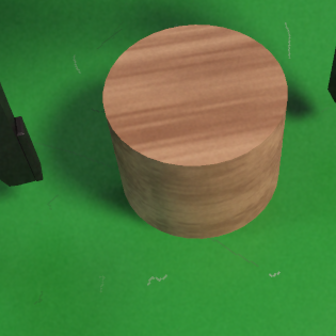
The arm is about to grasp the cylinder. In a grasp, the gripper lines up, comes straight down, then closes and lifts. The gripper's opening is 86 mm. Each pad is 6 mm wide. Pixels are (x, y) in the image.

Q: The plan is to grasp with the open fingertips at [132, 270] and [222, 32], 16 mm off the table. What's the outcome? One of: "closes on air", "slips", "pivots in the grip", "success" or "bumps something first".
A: success
